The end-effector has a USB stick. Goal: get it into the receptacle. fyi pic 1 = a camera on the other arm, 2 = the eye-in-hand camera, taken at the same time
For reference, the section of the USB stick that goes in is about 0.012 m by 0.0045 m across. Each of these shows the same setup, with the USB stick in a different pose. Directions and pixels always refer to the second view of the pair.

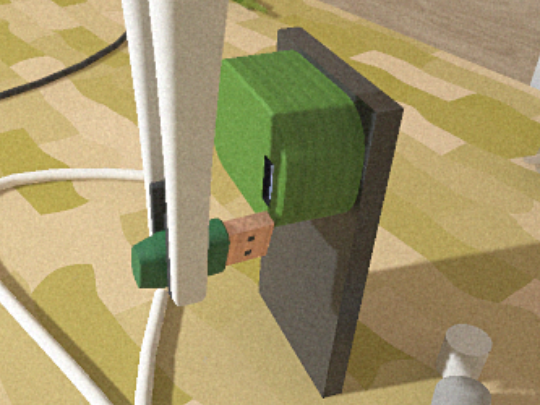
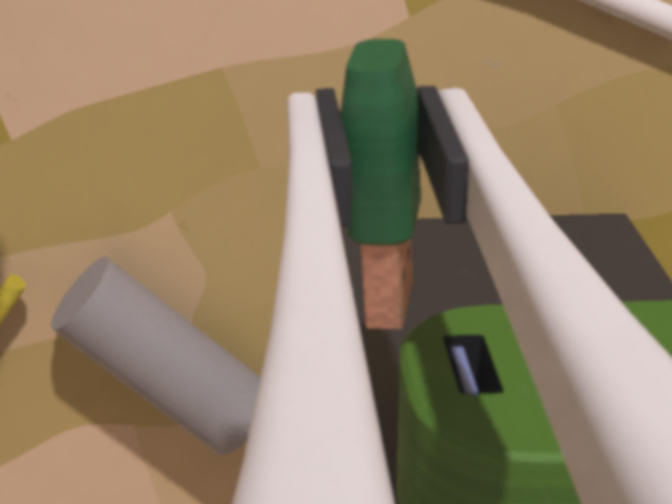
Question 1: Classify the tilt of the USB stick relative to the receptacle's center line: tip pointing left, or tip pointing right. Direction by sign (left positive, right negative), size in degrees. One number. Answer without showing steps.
-4
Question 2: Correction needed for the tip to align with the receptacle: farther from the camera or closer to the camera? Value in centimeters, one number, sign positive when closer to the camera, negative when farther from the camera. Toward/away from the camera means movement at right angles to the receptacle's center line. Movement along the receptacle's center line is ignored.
0.7
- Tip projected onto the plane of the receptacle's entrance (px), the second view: (389, 326)
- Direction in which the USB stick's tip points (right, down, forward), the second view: [0.10, 0.93, 0.36]

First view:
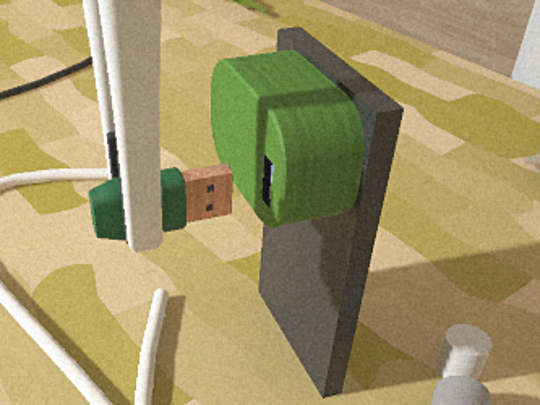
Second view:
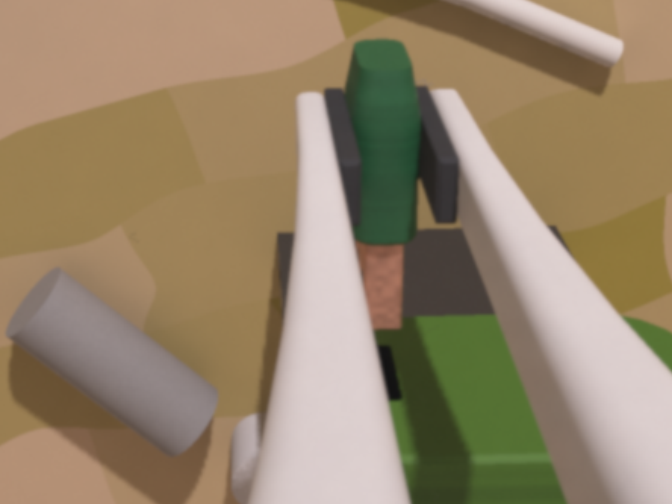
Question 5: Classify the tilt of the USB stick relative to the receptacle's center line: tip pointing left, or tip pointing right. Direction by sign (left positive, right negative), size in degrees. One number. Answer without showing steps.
0
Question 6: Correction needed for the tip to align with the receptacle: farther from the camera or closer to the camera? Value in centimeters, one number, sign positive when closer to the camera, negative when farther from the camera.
0.0
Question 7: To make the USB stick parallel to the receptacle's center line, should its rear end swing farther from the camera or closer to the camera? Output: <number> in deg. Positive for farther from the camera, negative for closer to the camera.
0
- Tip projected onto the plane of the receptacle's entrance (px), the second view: (376, 372)
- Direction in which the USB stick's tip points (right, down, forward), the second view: [0.03, 0.93, 0.36]

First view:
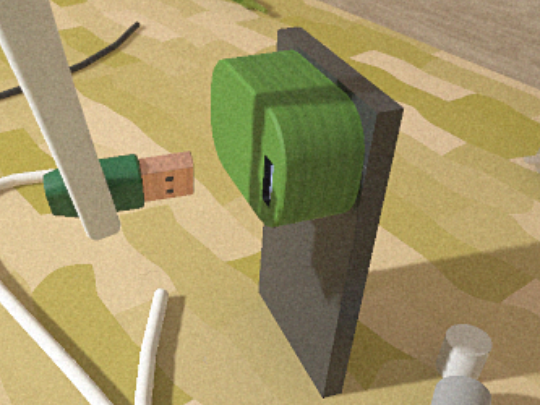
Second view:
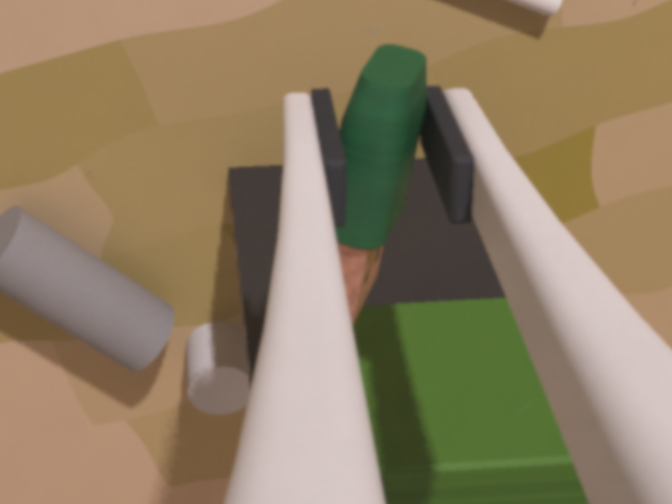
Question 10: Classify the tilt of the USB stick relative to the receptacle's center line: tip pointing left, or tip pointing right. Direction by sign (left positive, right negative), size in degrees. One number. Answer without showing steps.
7
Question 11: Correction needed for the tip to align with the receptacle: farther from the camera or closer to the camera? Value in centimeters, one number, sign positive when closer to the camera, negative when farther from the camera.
-0.6
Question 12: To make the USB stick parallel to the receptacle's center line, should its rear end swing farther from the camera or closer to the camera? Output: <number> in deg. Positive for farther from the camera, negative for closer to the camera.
-5
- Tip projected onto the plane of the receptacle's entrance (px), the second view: (342, 402)
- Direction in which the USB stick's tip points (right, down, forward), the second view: [-0.12, 0.87, 0.47]

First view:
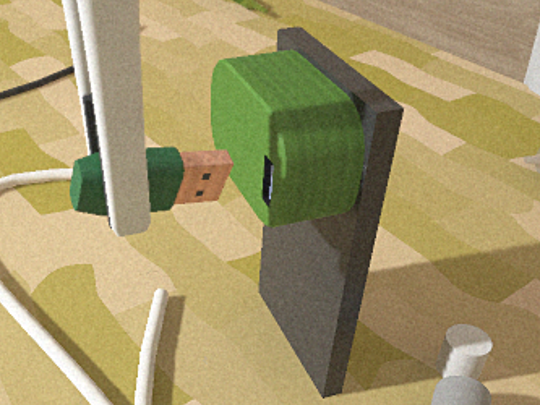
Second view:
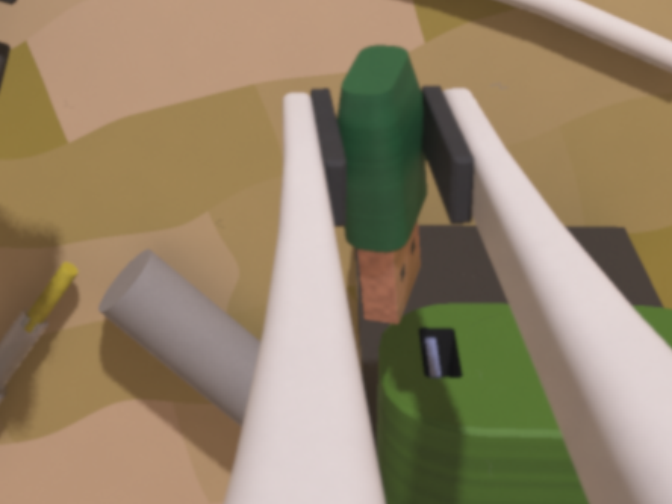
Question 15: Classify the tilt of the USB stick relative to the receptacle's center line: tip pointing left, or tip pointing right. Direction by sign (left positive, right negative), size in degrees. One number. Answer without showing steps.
-4
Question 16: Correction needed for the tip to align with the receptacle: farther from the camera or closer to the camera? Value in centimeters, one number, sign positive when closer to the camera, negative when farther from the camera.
-0.9
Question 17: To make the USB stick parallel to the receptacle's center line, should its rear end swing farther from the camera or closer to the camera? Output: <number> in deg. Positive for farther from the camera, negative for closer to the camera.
11
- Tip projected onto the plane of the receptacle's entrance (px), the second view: (391, 387)
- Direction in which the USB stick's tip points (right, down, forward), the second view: [0.13, 0.85, 0.51]
